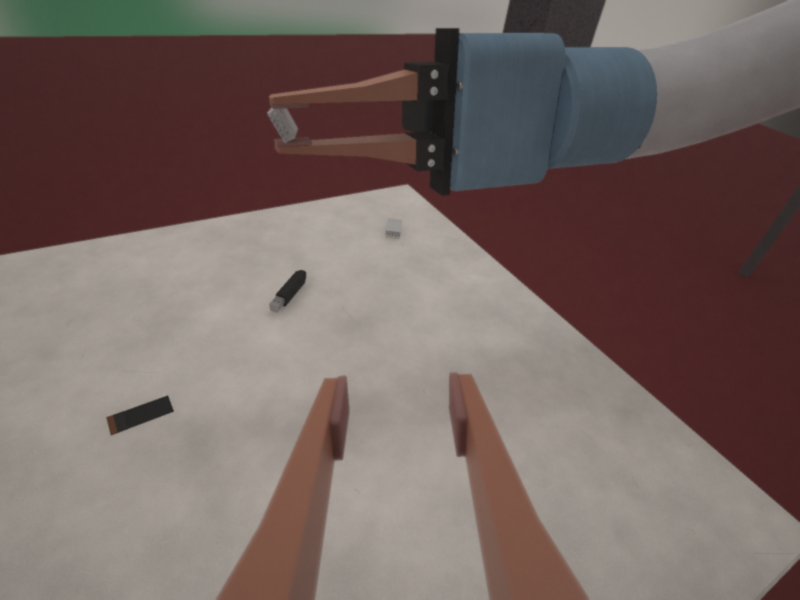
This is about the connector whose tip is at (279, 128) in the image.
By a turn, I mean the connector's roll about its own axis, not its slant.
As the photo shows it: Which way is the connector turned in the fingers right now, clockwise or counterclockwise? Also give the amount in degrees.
25° counterclockwise
